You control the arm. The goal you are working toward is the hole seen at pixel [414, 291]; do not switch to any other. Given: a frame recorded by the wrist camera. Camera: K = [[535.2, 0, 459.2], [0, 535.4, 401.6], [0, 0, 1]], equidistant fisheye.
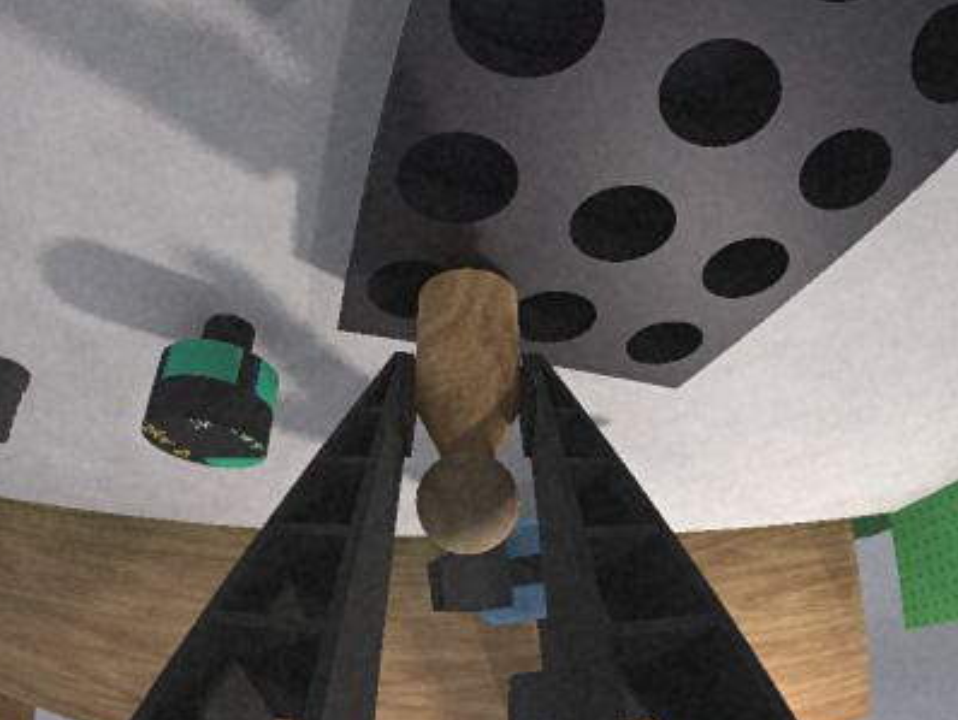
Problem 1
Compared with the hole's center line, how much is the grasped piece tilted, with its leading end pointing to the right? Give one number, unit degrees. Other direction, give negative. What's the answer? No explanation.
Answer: -0.3

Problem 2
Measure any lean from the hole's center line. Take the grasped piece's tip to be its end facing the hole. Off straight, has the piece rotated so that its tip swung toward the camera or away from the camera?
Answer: Toward the camera

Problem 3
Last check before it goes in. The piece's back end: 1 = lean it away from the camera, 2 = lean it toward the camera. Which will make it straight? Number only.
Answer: 2
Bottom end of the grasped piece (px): [467, 297]
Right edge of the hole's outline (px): [463, 293]
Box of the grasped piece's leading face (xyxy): [421, 268, 514, 322]
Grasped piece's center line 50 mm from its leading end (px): [467, 481]
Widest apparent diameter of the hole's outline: 96 px
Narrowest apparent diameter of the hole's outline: 59 px
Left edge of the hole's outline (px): [366, 290]
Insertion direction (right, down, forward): [0.01, -0.90, 0.44]
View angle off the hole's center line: 52.0 degrees
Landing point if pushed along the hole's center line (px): [467, 292]
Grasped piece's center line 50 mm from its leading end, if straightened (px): [467, 479]
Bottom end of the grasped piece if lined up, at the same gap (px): [414, 297]
